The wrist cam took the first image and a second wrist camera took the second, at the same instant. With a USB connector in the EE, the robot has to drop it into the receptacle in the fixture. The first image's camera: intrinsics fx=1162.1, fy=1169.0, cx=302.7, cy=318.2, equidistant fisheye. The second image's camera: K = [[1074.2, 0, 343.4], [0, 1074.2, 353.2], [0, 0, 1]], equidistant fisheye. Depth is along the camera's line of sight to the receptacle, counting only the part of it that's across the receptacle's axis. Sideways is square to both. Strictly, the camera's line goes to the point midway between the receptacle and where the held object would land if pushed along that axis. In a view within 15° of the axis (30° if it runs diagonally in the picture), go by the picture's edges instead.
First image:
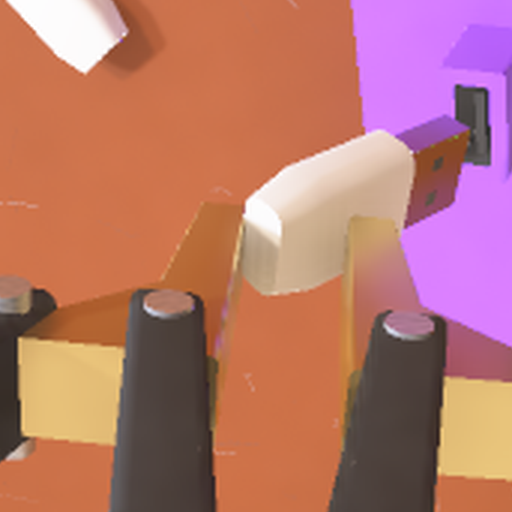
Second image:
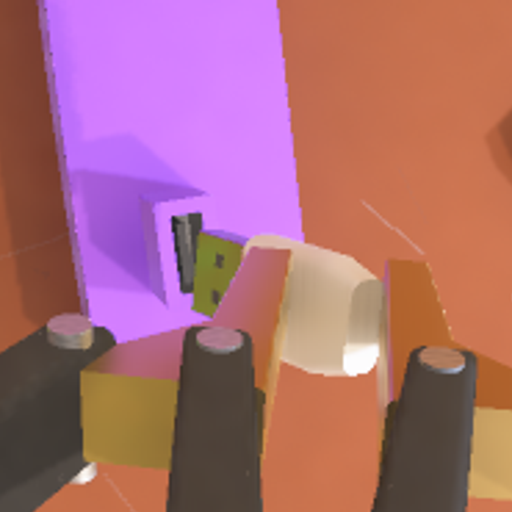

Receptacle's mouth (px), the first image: [472, 126]
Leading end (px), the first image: [450, 159]
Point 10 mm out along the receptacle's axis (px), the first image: [451, 162]
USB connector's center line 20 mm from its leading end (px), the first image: [341, 209]
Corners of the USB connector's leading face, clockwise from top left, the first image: [445, 112], [472, 128], [454, 205], [429, 189]
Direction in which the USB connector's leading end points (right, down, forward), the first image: [0.73, -0.38, 0.57]
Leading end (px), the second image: [206, 269]
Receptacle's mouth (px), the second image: [191, 253]
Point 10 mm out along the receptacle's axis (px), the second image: [205, 263]
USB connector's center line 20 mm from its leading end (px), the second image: [295, 302]
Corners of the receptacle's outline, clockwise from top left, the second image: [170, 216], [201, 211], [212, 289], [181, 295]
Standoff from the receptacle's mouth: 10.6 mm
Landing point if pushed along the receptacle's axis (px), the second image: [191, 258]
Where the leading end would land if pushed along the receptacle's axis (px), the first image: [473, 120]
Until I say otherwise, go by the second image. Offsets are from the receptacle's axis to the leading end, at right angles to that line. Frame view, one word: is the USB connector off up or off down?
down
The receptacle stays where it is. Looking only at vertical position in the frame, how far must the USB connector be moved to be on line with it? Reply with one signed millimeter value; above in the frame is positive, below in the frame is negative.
+0.9 mm
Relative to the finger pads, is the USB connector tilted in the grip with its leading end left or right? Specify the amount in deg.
44° left
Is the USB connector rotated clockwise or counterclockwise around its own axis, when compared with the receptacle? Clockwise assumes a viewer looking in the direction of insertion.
Clockwise
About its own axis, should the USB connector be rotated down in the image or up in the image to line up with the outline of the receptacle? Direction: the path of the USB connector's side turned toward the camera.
Down
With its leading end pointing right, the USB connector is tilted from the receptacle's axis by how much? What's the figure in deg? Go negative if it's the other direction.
-23
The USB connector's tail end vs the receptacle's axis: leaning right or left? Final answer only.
Right
